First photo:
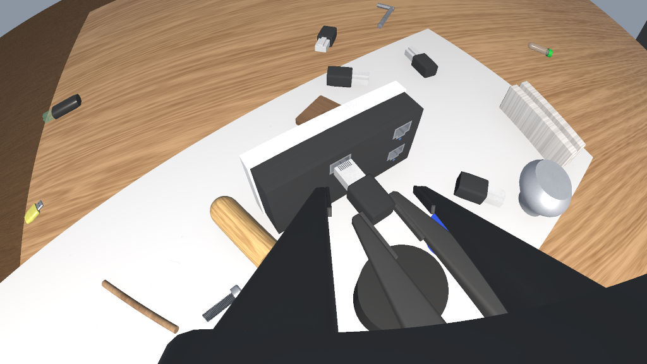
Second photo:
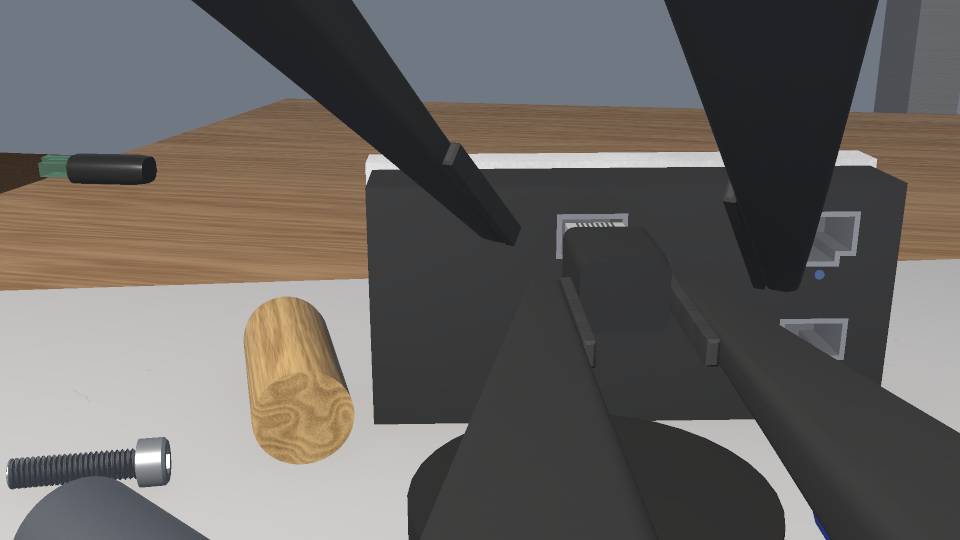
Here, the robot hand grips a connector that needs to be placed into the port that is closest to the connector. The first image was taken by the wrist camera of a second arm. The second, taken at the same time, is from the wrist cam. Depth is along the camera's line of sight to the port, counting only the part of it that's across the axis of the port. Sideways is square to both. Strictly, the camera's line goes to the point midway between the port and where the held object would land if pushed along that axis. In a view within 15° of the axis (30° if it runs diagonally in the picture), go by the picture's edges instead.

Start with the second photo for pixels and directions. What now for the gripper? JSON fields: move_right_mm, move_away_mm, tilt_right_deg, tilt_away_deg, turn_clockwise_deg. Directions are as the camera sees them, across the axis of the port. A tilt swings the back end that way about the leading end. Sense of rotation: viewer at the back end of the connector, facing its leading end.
{"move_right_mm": -0.1, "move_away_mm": 0.1, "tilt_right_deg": 0, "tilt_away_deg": 0, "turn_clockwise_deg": 0}
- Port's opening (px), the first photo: (340, 164)
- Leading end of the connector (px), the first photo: (342, 166)
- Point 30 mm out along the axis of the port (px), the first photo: (373, 203)
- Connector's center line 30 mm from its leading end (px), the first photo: (375, 205)
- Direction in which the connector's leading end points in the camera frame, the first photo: [-0.55, -0.71, 0.44]
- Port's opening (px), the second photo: (591, 236)
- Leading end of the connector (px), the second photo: (593, 238)
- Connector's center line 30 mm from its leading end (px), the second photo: (618, 284)
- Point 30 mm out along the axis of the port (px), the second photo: (616, 282)
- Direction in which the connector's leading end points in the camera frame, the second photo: [-0.02, -0.29, 0.96]
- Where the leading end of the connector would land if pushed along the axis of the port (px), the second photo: (591, 235)
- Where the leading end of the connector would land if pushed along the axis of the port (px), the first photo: (340, 164)
